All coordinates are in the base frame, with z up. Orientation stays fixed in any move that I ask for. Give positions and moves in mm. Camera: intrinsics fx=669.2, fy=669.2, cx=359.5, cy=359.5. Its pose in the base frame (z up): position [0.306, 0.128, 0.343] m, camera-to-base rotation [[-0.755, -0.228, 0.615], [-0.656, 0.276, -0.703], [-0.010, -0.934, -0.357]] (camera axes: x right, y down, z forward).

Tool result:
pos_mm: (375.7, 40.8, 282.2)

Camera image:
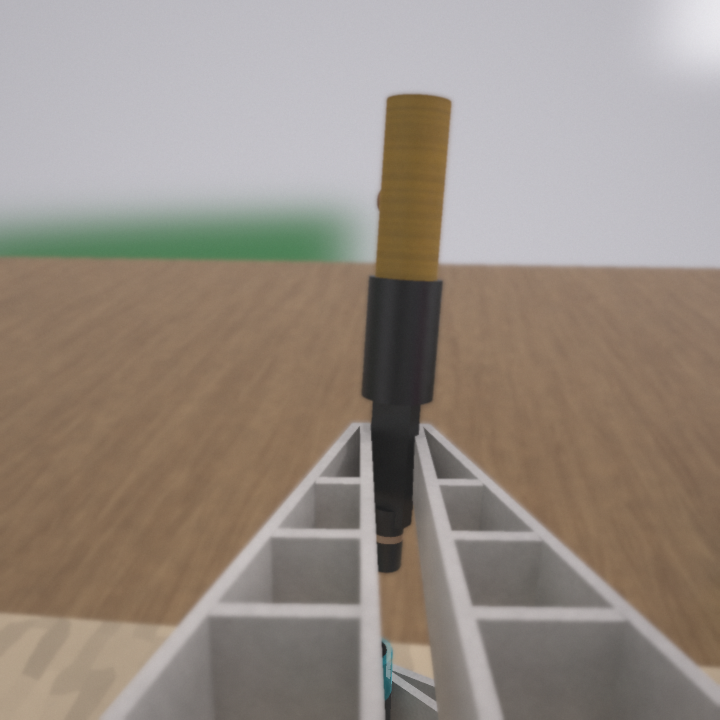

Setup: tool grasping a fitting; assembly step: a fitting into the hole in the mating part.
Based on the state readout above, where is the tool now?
(375.7, 40.8, 282.2)
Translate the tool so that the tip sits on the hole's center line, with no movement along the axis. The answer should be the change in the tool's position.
(4.0, -1.6, -0.1)
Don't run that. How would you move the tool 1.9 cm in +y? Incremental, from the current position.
(0.0, 19.0, 0.0)
